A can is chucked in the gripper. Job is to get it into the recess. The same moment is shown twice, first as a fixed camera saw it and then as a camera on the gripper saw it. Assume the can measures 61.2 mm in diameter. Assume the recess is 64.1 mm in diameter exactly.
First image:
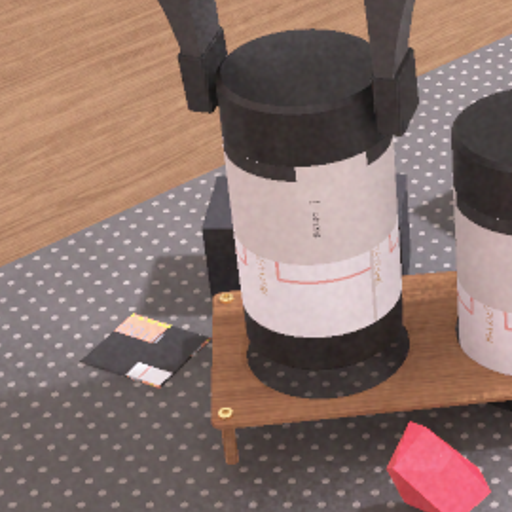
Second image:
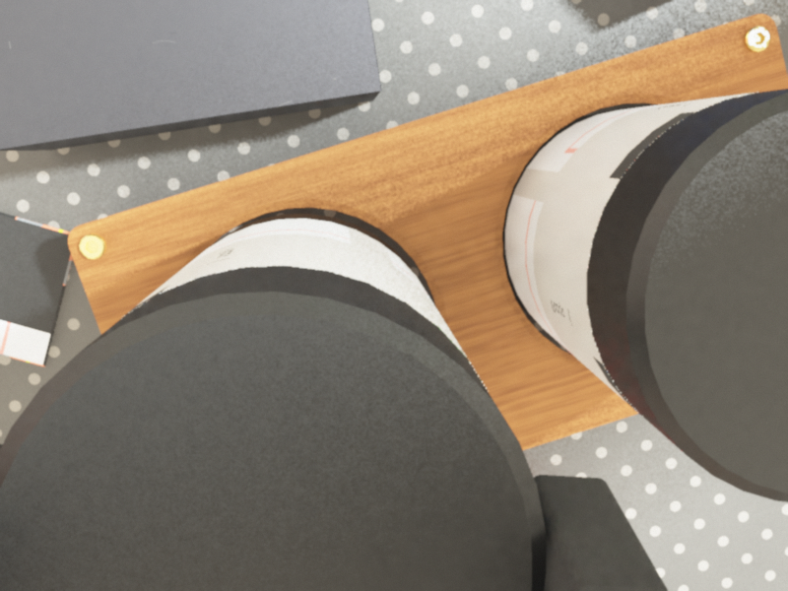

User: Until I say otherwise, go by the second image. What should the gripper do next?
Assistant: It's lined up and straight, so guide it straight in.
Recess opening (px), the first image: (328, 344)
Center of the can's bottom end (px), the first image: (325, 324)
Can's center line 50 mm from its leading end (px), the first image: (315, 217)
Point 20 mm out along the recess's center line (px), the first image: (324, 304)
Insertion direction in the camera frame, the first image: [0.01, 0.83, 0.55]
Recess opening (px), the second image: (307, 342)
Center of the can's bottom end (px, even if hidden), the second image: (302, 346)
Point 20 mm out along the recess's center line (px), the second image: (304, 361)
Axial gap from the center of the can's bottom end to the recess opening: 9.5 mm
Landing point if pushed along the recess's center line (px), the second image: (304, 338)
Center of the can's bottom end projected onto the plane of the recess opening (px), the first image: (327, 343)
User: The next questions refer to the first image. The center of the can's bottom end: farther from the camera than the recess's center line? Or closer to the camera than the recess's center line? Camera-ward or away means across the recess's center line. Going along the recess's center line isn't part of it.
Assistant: Farther
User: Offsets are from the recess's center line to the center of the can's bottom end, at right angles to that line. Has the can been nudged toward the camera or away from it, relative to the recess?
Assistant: Away from it
